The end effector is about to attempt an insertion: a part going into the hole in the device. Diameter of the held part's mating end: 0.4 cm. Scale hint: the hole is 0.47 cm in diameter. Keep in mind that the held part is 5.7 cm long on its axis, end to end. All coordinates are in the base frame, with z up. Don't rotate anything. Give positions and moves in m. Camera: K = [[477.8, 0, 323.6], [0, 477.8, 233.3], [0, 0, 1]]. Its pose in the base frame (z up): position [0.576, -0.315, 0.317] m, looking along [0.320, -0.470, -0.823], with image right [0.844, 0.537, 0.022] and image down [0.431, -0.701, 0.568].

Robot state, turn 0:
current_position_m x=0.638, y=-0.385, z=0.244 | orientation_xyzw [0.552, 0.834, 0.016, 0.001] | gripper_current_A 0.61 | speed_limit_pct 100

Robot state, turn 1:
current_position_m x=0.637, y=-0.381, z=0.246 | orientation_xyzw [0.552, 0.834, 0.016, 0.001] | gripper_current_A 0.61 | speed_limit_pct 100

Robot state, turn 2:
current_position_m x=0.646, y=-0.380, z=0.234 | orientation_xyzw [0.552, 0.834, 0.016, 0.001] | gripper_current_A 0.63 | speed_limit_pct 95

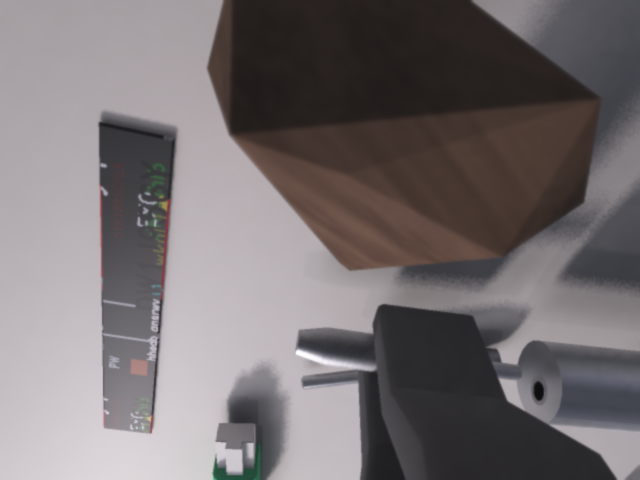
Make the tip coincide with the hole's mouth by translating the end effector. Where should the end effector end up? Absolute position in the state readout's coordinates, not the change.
x=0.649, y=-0.379, z=0.239

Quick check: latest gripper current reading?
0.63 A
